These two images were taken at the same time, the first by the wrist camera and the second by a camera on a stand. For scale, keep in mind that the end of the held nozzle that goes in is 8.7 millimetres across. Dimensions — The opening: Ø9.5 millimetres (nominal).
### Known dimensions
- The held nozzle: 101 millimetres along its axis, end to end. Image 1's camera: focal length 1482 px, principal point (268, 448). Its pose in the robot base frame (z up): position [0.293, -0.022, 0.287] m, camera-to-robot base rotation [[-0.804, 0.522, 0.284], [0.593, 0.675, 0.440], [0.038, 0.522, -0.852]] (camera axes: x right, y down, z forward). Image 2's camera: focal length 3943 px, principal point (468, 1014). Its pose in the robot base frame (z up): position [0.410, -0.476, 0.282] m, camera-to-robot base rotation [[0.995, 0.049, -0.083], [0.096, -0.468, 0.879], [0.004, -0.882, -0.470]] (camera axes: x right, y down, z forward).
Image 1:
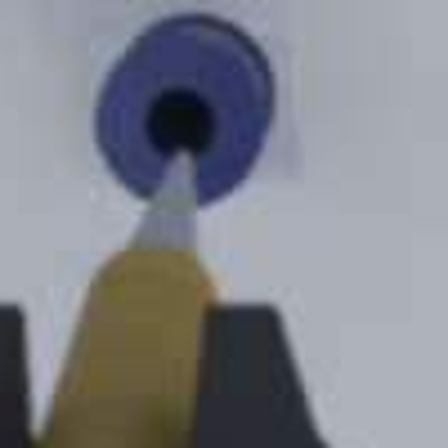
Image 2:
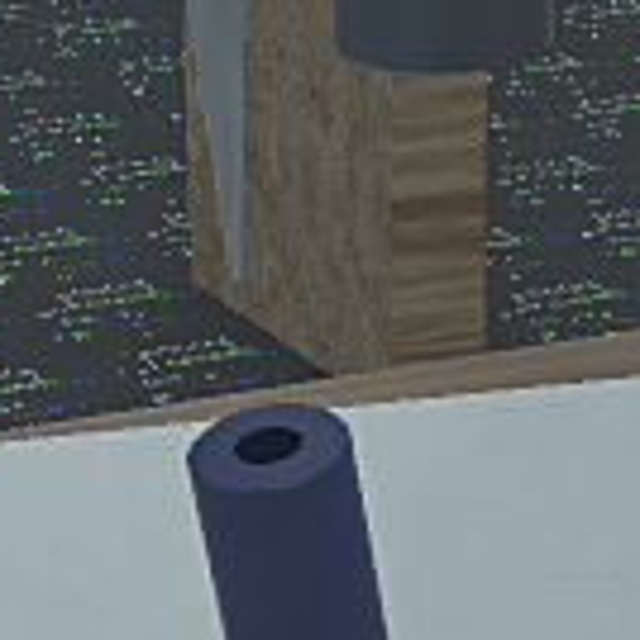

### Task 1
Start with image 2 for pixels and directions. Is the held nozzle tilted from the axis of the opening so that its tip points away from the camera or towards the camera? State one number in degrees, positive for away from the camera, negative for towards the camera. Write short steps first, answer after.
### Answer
If it were straight, the held nozzle would be seen about 62° from end-on
It's seen about 67° from end-on
Its back end leans 67 - 62 = 5° away from the camera, so its tip points towards the camera
Answer: -5
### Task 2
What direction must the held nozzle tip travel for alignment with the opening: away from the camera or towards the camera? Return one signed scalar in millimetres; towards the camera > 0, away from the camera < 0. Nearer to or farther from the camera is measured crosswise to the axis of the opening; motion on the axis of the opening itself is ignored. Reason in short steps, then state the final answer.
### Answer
Tip at (236, 278), opening at (268, 445)
Gap along the axis ≈ 24.7 mm
Pushed straight in, it lands at (268, 436)
Its miss has a component of 8.7 px away from the camera
Scale that way ≈ 3.76 px/mm
Offset = 8.7 / 3.76 = 2.3 mm
Answer: 2.3
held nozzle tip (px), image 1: (183, 158)
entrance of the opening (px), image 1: (180, 124)
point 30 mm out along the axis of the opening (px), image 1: (166, 148)
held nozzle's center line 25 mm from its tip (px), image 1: (170, 220)
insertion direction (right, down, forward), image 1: [-0.01, -0.30, 0.95]
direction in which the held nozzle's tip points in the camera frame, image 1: [0.00, -0.43, 0.90]
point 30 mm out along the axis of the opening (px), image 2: (229, 251)
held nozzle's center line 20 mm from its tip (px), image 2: (225, 135)
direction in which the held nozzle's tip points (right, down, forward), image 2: [0.04, 0.83, 0.56]
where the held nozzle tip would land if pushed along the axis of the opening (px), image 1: (192, 137)
